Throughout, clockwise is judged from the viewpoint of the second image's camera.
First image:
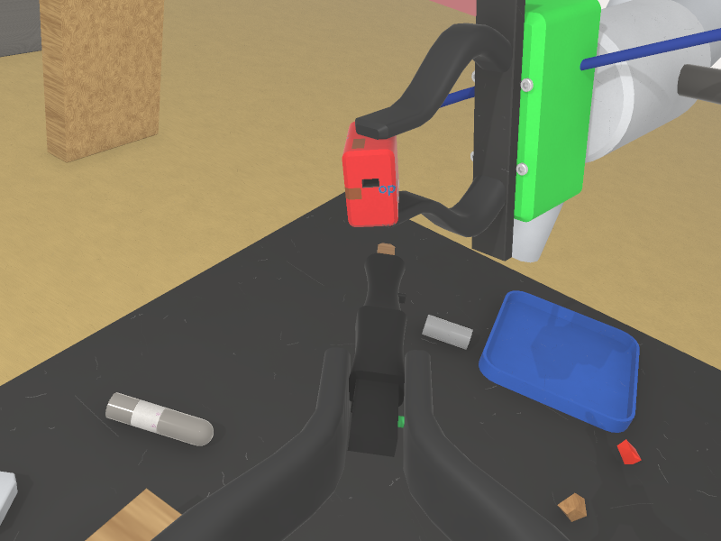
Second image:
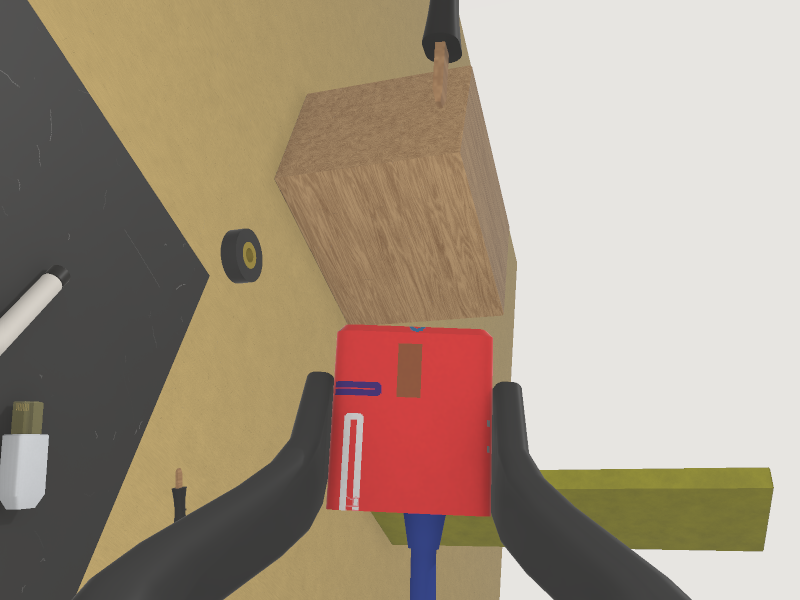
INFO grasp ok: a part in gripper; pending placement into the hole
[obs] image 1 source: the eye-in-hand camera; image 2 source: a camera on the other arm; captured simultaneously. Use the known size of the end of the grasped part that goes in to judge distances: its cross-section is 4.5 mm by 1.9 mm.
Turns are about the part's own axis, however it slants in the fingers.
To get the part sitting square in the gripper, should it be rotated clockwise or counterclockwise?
Clockwise
